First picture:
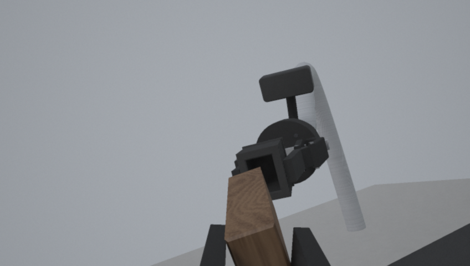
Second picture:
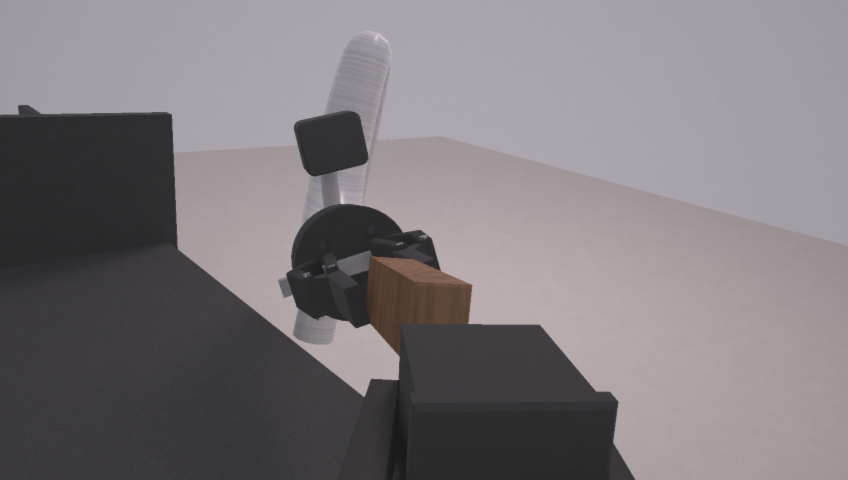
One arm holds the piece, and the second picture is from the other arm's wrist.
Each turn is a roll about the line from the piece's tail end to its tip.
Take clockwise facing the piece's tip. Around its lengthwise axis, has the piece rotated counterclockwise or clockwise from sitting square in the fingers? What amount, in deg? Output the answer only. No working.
clockwise, 22°
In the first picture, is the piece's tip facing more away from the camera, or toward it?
away
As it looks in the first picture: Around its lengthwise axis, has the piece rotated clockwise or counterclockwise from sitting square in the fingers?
counterclockwise
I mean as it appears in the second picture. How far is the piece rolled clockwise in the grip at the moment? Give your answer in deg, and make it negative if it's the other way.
22
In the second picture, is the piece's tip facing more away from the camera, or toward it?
toward
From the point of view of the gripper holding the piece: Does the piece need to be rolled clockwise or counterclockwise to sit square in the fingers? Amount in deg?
clockwise, 22°
